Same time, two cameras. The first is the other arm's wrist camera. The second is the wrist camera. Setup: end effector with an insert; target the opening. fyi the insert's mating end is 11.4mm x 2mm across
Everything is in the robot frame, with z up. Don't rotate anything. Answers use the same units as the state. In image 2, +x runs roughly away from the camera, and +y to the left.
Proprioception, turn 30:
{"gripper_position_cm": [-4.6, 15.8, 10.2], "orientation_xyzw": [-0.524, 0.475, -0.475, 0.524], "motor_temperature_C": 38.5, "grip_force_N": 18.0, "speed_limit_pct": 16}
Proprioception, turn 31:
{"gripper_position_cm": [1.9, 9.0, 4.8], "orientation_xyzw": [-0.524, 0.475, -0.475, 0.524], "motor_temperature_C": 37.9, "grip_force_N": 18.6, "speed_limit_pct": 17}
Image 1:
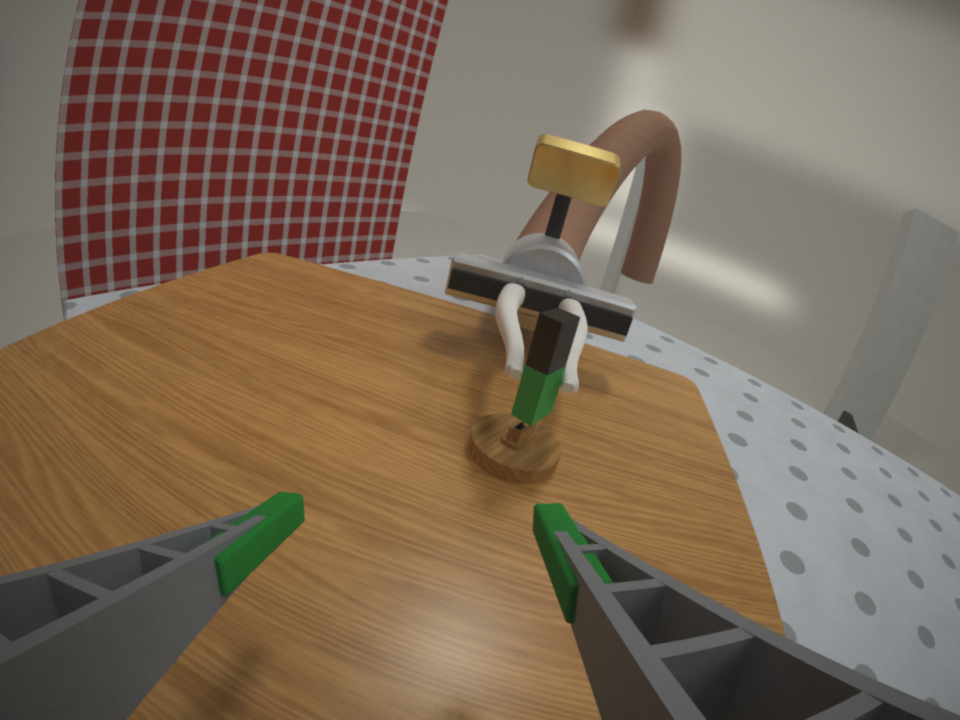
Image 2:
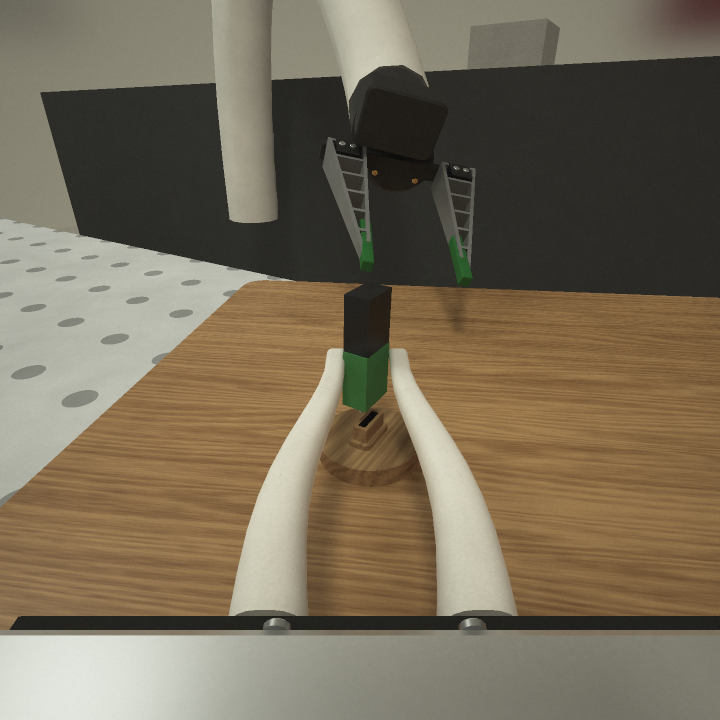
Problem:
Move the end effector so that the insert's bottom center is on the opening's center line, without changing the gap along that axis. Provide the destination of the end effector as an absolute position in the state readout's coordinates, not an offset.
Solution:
[1.6, 8.8, 4.8]
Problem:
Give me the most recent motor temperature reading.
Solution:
37.9 C
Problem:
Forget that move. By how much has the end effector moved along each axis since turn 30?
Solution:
[6.5, -6.8, -5.4]
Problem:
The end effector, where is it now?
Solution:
[1.9, 9.0, 4.8]
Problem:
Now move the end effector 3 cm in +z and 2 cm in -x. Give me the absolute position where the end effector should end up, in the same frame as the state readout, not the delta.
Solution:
[-0.1, 9.0, 7.8]
